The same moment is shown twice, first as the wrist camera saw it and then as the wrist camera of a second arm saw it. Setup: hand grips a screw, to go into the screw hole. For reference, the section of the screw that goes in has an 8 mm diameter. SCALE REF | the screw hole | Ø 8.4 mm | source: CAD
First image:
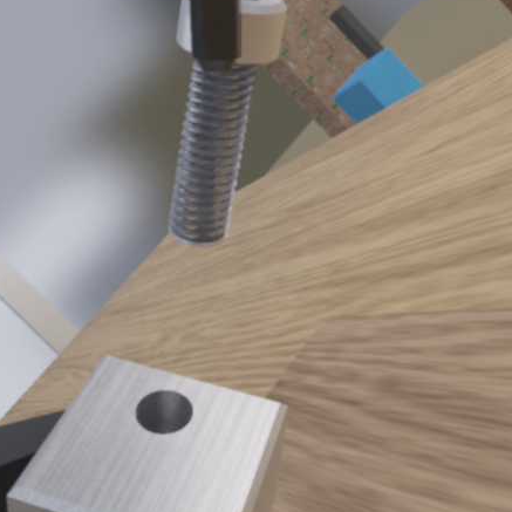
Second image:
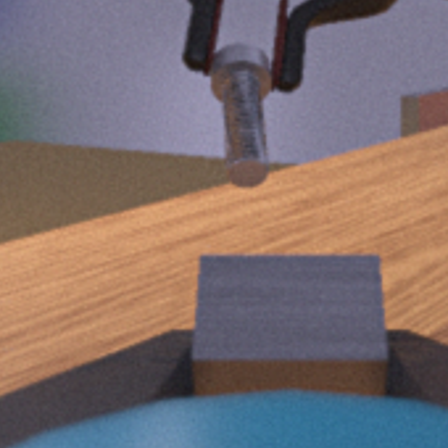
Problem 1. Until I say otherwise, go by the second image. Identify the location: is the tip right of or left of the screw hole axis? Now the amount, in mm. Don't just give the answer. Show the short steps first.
Tip at (247, 174), screw hole at (257, 302)
Gap along the axis ≈ 30.0 mm
Pushed straight in, it lands at (242, 312)
Its miss has a component of 14.6 px left
Scale that way ≈ 6.16 px/mm
Offset = 14.6 / 6.16 = 2.4 mm
=> 2.4 mm left
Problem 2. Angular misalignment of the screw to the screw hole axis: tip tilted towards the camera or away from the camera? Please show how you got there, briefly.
Tip at (247, 174)
30 mm back along its center line: (240, 72)
If it were straight, that would be at (252, 64)
The difference has a component of 7.7 px away from the camera
At about 3.59 px/mm, that's 7.7 / 3.59 = 2.1 mm
Its rear end leans asin(2.1 / 30) = 4° that way, so its tip points towards the camera
=> Towards
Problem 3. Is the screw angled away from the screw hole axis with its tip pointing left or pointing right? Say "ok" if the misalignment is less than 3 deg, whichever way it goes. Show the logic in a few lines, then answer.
Tip at (247, 174)
30 mm back along its center line: (240, 72)
If it were straight, that would be at (252, 64)
The difference has a component of 11.6 px left
At about 4.89 px/mm, that's 11.6 / 4.89 = 2.4 mm
Its rear end leans asin(2.4 / 30) = 5° that way, so its tip points right
=> Right
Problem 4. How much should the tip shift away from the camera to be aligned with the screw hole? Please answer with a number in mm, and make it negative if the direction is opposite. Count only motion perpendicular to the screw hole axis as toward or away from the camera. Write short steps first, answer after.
The second image: tip at (247, 174), screw hole at (257, 302)
The first image: tip at (197, 232), screw hole at (164, 411)
Let g be the gap along the axis, d the offset away from the second image's camera, and s the offset to the right in the second image
s ≈ -2.4 mm
In the second image it looks 22.9 mm out along the axis: 0.82 g - 0.58 d = 22.9
In the first image it looks 3.3 mm across the axis (right is positive): 0.95 d - 0.31 s = 3.3
Solving: g = 29.8 mm, d = 2.7 mm
=> -2.7
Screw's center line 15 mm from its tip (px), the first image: (214, 129)
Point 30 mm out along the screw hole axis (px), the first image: (171, 238)
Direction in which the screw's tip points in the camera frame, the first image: [-0.17, 0.92, 0.34]
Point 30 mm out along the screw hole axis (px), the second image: (261, 164)
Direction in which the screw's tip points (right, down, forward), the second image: [0.08, 0.61, -0.79]
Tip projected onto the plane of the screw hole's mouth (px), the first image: (187, 404)
